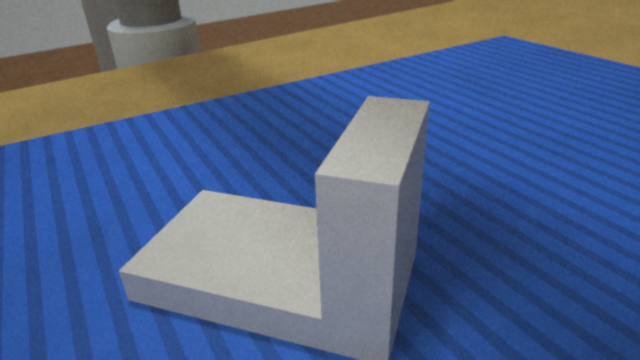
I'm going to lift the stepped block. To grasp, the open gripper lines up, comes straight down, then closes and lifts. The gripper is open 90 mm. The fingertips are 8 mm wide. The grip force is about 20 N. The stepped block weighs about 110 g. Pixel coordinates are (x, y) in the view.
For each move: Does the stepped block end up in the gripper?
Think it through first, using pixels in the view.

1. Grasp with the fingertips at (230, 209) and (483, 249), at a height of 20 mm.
Way in: clear.
The fingers overlap it by 42 mm from their tips.
Width at the pads: 19 mm
Once gripped, the pads press on it head-on.
Weight: about 110 g
Center of mass: (317, 239), 23 mm horizontally from the middle of where it's gripped
The pads can hold that.
Answer: Yes.
